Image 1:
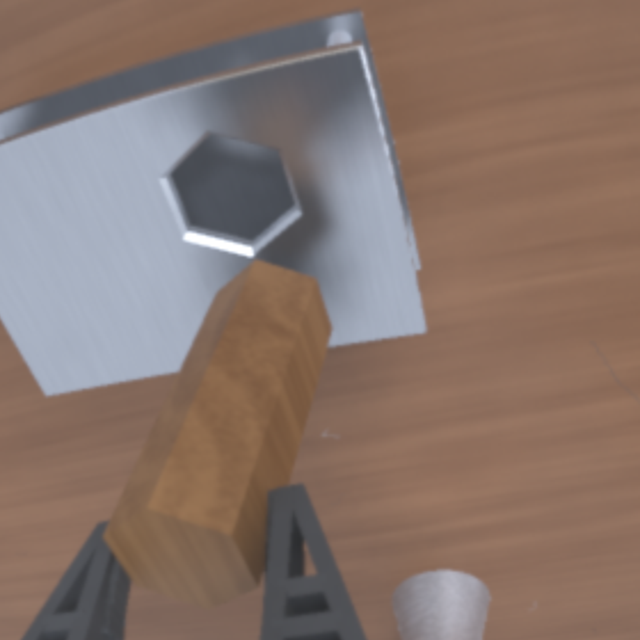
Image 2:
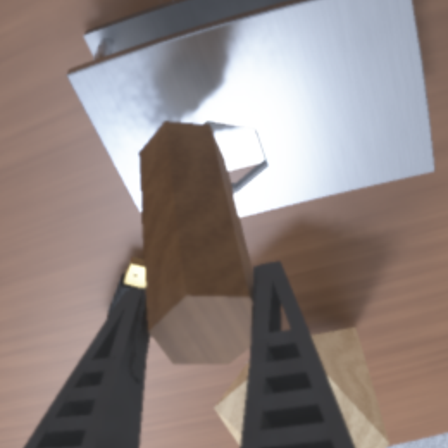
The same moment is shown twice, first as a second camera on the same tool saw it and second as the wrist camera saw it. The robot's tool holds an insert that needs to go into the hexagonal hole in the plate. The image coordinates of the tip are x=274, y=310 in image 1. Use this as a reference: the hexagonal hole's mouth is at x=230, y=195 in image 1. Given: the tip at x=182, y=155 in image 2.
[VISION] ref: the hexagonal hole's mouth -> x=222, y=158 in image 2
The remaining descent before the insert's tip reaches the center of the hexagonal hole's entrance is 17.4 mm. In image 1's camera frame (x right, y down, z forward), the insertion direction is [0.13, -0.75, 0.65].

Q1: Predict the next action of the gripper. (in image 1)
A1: Tilt the insert's rear end 7° to the right and 3° nearer to the camera, pivoting on its tip. Move the insert 12.4 mm to the left and 12.0 mm nearer to the camera. Then slide it straight in.
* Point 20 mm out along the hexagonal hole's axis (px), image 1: x=215, y=247
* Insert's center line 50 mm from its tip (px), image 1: x=195, y=520
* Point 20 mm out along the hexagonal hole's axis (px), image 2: x=223, y=203
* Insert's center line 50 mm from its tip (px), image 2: x=204, y=302
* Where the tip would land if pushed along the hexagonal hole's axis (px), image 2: x=185, y=118
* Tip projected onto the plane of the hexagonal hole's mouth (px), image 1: x=282, y=260
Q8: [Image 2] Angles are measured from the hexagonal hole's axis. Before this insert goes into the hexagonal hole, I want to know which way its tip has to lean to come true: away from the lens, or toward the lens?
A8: Toward the lens
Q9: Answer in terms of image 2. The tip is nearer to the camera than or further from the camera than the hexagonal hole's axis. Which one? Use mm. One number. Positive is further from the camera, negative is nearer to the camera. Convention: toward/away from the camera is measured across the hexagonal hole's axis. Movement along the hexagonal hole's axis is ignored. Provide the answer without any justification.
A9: -13.4
